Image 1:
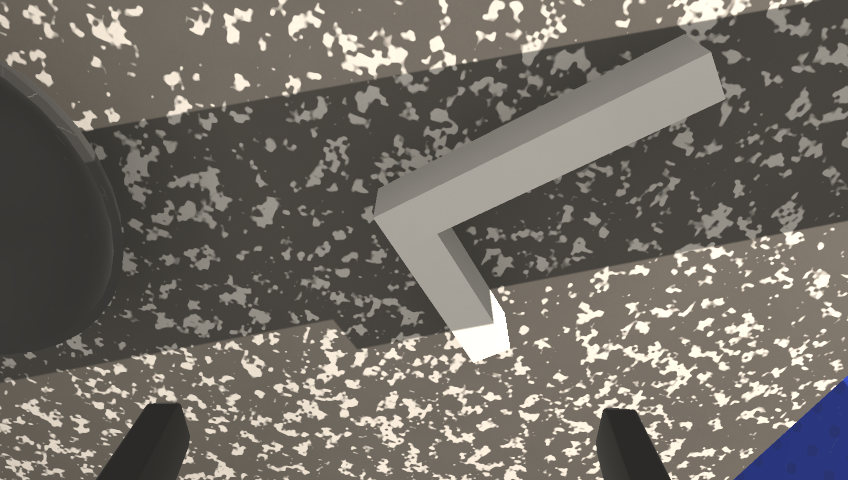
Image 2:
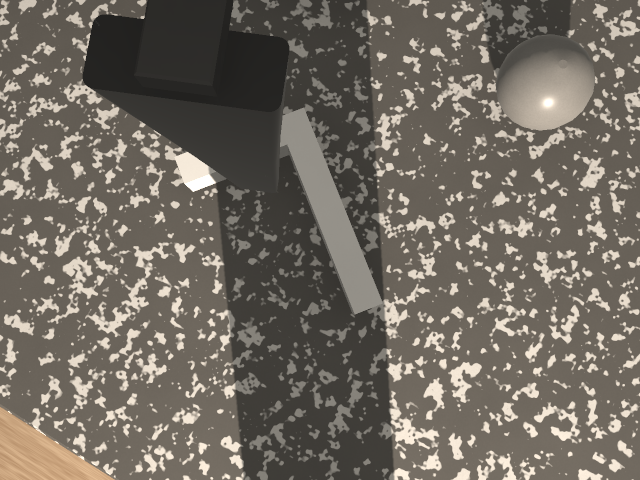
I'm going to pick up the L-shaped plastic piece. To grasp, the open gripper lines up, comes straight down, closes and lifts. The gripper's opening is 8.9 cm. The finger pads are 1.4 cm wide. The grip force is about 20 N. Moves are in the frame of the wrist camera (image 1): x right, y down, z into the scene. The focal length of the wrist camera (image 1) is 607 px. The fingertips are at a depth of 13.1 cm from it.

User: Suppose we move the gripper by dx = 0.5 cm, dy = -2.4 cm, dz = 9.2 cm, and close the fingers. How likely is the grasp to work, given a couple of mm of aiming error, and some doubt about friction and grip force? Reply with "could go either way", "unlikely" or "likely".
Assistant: likely

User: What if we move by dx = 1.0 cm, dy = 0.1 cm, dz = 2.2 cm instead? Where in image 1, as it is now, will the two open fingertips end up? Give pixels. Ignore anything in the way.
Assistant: (259, 398) and (613, 403)

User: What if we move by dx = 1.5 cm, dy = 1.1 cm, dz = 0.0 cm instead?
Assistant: (255, 473) and (669, 478)
